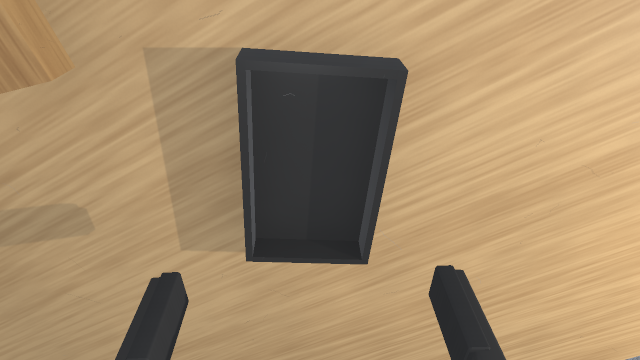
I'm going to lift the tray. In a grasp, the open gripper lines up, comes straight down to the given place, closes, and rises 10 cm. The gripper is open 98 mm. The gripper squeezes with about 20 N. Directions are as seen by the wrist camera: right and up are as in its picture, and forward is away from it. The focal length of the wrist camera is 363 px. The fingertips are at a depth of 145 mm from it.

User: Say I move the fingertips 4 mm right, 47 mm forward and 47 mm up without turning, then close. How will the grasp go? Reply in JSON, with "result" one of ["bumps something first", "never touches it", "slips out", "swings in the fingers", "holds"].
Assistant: {"result": "holds"}

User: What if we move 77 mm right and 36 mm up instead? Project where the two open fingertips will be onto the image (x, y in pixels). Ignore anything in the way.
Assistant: (380, 194) and (622, 190)
